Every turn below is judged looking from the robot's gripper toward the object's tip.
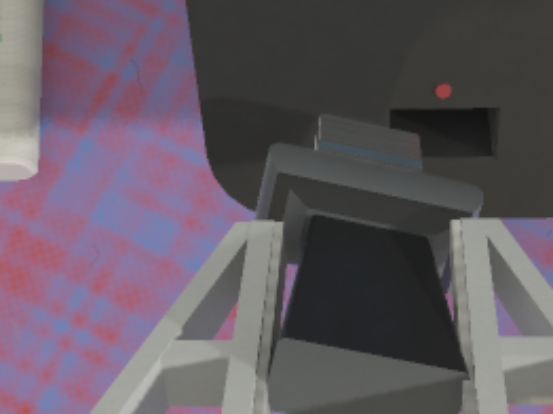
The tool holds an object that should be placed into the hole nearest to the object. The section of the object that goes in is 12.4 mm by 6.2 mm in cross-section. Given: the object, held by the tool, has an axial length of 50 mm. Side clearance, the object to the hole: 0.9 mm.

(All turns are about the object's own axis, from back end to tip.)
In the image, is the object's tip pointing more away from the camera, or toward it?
Away

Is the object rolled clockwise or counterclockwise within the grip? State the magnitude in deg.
15° clockwise
